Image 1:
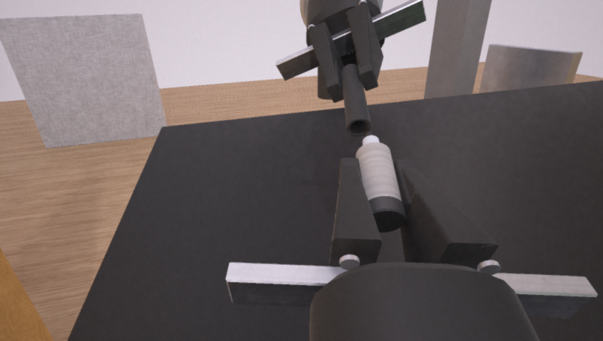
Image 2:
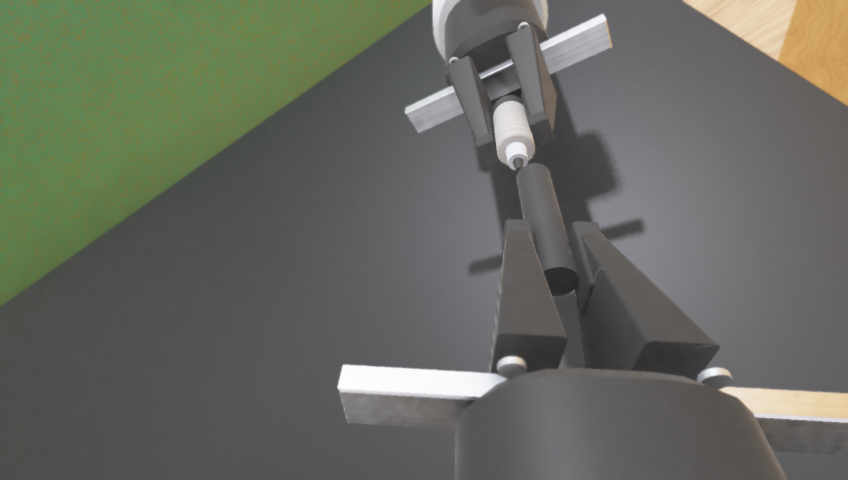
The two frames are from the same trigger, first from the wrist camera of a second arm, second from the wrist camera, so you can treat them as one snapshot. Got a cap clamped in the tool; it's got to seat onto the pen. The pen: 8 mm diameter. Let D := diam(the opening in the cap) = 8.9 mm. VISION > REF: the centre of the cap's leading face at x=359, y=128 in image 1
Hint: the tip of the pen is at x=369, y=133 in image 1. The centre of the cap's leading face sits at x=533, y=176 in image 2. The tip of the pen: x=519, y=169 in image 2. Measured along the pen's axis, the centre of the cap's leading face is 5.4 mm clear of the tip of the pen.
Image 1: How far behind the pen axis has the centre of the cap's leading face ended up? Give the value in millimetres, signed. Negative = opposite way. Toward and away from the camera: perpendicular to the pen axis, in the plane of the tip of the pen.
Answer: 0.0
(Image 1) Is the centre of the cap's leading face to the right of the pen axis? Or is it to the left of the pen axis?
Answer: Left
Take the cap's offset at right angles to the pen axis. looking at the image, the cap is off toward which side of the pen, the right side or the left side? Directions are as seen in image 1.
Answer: the left side
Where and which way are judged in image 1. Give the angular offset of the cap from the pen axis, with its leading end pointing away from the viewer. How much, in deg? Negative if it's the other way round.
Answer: 0
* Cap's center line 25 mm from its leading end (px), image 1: x=354, y=97
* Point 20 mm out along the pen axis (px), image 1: x=364, y=107
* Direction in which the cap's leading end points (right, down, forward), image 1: [-0.04, 0.73, -0.69]
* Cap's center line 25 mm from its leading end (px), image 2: x=543, y=221
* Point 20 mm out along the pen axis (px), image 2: x=525, y=203
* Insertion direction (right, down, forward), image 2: [0.07, -0.66, 0.75]
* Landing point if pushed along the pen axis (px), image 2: x=531, y=168
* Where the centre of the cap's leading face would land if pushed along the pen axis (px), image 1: x=360, y=135
